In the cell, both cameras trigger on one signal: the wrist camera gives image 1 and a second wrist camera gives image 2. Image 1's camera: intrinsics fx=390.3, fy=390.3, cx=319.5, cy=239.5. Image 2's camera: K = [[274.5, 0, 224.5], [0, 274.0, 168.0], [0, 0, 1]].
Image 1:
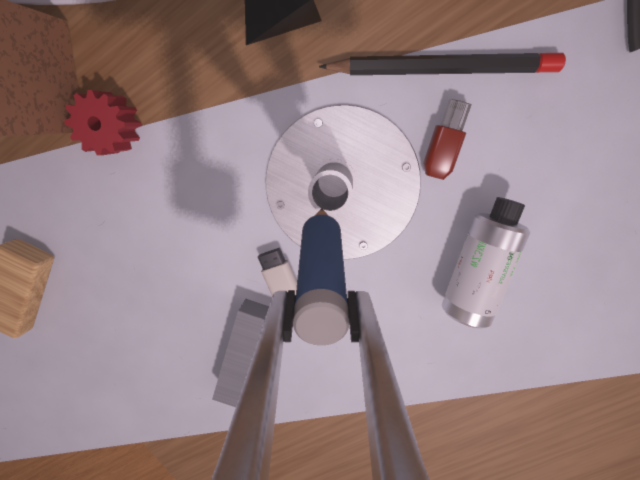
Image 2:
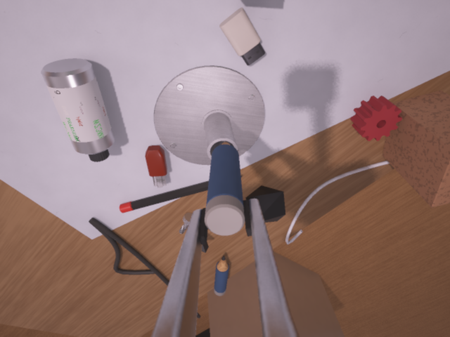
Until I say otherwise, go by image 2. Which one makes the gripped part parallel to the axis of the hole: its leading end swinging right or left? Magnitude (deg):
5 degrees left
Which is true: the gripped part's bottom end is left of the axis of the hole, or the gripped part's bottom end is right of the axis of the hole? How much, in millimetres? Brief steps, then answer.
Leading end at [225, 142], hole at [222, 151]
Gap along the axis ≈ 2.2 mm
Pushed straight in, it lands at [225, 140]
Its miss has a component of 4.8 px right
Scale that way ≈ 1.33 px/mm
Offset = 4.8 / 1.33 = 3.6 mm
Answer: 3.6 mm right
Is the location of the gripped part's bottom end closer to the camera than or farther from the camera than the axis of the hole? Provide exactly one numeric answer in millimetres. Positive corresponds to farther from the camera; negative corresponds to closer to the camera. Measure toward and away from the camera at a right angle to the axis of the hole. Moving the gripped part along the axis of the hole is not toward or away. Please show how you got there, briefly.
Leading end at [225, 142], hole at [222, 151]
Gap along the axis ≈ 2.2 mm
Pushed straight in, it lands at [225, 140]
Its miss has a component of 9.8 px closer to the camera
Scale that way ≈ 1.09 px/mm
Offset = 9.8 / 1.09 = 9.0 mm
Answer: -9.0
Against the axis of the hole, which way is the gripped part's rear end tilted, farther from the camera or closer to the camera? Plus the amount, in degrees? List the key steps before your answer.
If it were straight, the gripped part would be seen about 35° from end-on
It's seen about 23° from end-on
Its rear end leans 35 - 23 = 12° closer to the camera, so its leading end points farther from the camera
Answer: 12 degrees closer
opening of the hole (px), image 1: [330, 192]
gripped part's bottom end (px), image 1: [321, 210]
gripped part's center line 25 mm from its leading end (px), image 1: [321, 232]
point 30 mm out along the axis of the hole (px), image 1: [326, 204]
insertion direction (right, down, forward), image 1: [0.08, -0.29, 0.95]
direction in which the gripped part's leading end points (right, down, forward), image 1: [0.01, -0.48, 0.88]
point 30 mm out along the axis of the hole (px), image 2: [227, 176]
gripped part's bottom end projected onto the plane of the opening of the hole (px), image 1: [321, 209]
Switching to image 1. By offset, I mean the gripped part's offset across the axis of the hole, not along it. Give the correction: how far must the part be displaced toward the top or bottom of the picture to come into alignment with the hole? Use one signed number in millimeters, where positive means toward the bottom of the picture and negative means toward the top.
-8.7 mm
